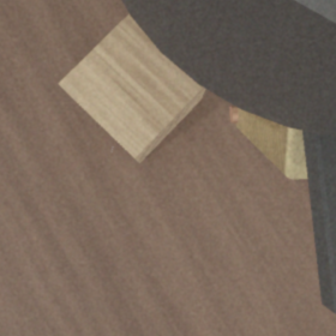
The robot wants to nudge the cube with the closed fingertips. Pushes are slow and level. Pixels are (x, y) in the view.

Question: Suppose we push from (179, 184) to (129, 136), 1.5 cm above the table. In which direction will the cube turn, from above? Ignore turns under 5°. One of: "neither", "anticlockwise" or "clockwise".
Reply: clockwise
